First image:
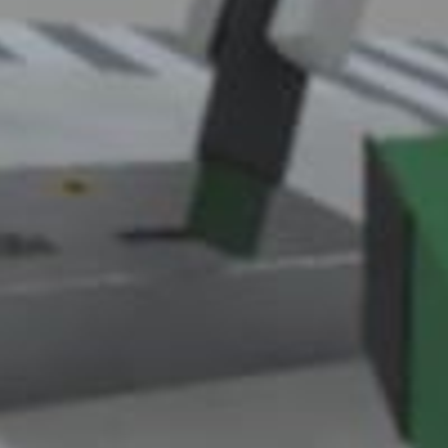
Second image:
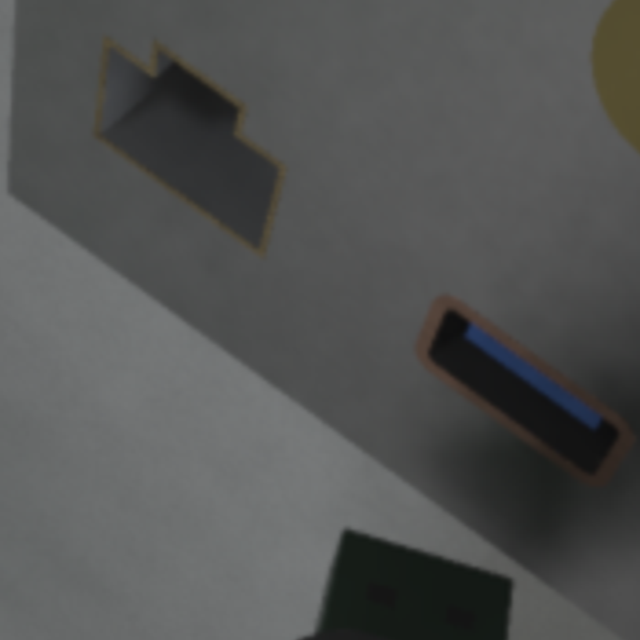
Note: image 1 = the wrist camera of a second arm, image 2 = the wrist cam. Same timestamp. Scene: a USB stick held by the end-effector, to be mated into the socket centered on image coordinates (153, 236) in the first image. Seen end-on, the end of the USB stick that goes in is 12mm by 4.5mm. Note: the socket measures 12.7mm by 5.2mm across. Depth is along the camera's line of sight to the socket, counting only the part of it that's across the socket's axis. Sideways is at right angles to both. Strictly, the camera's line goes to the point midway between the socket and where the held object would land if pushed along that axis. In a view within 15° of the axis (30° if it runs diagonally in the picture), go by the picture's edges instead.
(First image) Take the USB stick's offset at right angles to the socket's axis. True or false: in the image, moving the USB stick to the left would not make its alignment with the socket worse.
True
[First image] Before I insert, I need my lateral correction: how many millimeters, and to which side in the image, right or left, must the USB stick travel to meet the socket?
10 mm, left
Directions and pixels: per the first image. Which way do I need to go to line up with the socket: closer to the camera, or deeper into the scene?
Deeper into the scene.
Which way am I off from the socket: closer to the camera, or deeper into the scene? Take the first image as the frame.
Closer to the camera.
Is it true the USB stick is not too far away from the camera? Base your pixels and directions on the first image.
Yes
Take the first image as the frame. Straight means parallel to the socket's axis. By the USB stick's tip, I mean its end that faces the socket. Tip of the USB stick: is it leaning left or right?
Left.
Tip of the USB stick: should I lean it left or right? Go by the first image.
Right.
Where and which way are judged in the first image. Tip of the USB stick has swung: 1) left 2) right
1
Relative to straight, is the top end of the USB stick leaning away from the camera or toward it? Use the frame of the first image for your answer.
It leans 27.7 degrees away from the camera.
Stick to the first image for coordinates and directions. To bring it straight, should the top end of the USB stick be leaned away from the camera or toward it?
Lean it 27.7 degrees toward the camera.
